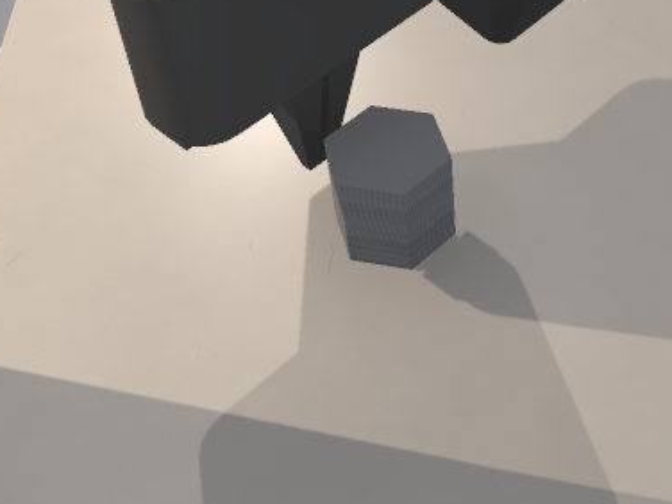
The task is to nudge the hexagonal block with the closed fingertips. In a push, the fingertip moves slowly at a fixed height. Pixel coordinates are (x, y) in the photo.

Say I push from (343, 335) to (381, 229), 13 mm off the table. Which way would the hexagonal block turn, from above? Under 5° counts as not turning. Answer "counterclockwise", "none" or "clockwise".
none

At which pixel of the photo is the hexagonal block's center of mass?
(391, 187)

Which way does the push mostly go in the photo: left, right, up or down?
up
